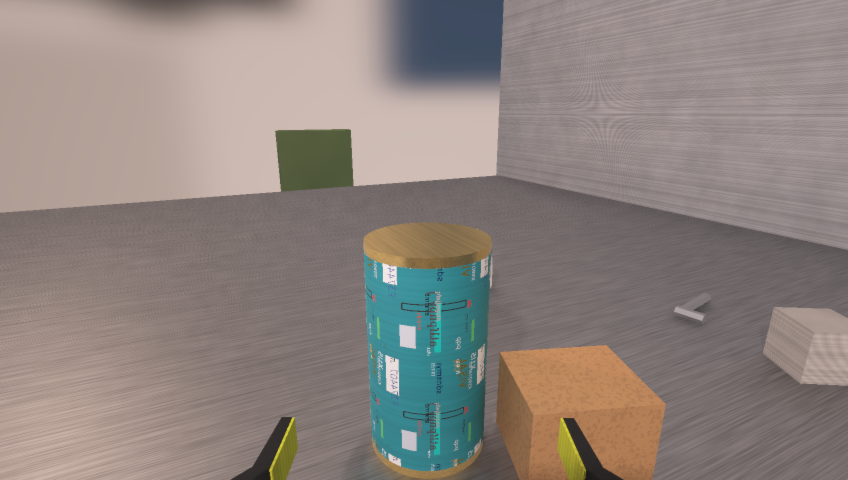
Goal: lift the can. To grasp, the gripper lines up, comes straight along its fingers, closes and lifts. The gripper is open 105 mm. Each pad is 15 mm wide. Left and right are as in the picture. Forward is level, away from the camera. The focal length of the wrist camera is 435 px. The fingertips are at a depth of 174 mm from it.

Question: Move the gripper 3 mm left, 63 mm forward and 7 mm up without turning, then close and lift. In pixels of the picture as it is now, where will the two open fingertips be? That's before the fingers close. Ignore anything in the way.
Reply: [322, 338] and [518, 338]

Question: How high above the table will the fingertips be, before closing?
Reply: 68 mm

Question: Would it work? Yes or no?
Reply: Yes
